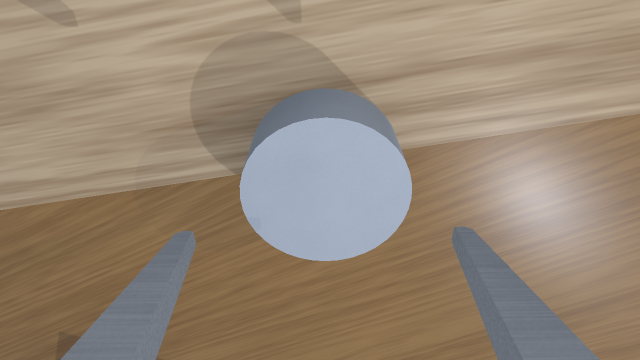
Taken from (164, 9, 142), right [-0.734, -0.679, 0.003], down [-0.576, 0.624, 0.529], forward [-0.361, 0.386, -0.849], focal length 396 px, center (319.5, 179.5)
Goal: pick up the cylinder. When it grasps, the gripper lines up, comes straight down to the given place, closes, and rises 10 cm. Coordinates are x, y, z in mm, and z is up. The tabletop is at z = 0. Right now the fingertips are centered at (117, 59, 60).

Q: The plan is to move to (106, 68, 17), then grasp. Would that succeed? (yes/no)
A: yes

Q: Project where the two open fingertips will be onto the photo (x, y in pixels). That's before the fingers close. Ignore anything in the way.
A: (233, 191) and (416, 188)
